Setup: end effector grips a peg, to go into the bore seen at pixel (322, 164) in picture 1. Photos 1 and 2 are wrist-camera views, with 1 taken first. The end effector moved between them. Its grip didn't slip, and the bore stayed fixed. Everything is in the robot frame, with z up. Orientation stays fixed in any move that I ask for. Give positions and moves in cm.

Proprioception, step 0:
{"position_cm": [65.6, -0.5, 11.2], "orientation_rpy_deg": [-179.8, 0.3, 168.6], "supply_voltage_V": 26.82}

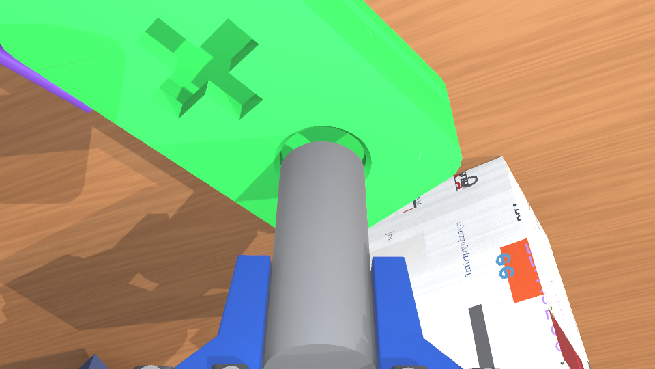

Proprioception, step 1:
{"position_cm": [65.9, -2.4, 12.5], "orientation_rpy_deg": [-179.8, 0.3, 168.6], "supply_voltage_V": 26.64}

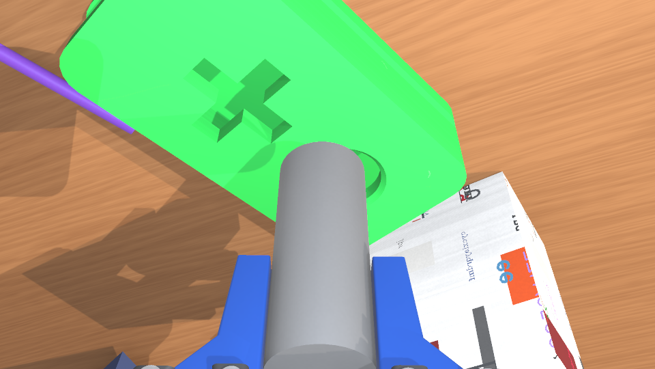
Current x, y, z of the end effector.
[65.9, -2.4, 12.5]
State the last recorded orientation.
[-179.8, 0.3, 168.6]
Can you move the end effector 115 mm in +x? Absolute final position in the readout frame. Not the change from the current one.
[77.4, -2.4, 12.5]
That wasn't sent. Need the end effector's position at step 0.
[65.6, -0.5, 11.2]
